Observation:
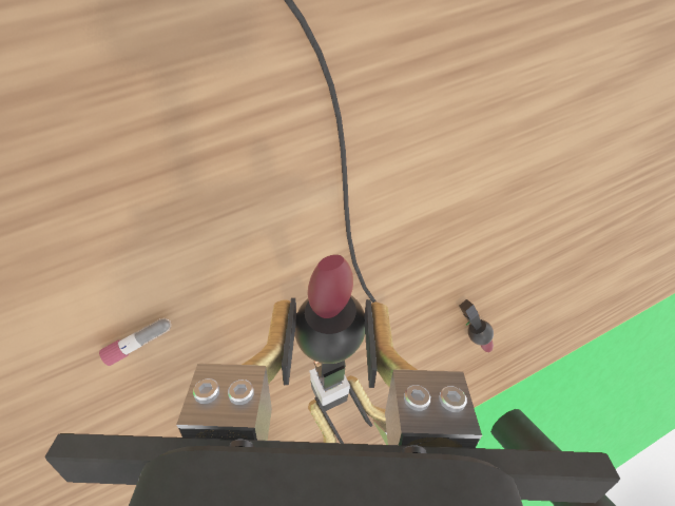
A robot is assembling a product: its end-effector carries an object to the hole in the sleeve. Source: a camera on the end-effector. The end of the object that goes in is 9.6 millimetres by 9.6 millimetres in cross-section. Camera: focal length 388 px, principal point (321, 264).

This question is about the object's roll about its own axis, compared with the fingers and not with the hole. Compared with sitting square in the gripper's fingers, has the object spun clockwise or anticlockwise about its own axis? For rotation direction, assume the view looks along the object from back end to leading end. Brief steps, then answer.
Across its leading end, its midline runs from (320, 379) to (338, 371)
Square in the fingers, that would run from (319, 374) to (339, 375)
So it's rolled about 27° anticlockwise
Final answer: anticlockwise
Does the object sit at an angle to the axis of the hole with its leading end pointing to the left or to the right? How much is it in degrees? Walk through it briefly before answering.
Leading end at (329, 375)
50 mm back along its center line: (330, 330)
If it were straight, that would be at (330, 330)
The difference has a component of 0.7 px to the left
At about 2.91 px/mm, that's 0.7 / 2.91 = 0.2 mm
Its back end leans asin(0.2 / 50) = 0° that way
Final answer: 0 deg
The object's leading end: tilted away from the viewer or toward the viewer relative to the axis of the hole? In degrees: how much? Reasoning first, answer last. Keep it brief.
If it were straight, the object would be seen about 17° from end-on
It's seen about 17° from end-on
Its back end leans 17 - 17 = 0°
Final answer: 0 deg
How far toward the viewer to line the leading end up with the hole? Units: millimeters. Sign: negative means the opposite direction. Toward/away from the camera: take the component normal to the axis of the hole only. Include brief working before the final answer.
Leading end at (329, 375), hole at (329, 378)
Gap along the axis ≈ 19.1 mm
Pushed straight in, it lands at (329, 387)
Its miss has a component of 9.2 px toward the viewer
Scale that way ≈ 2.02 px/mm
Offset = 9.2 / 2.02 = 4.6 mm
Final answer: -4.6
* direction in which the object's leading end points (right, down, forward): [0.01, 0.54, 0.84]
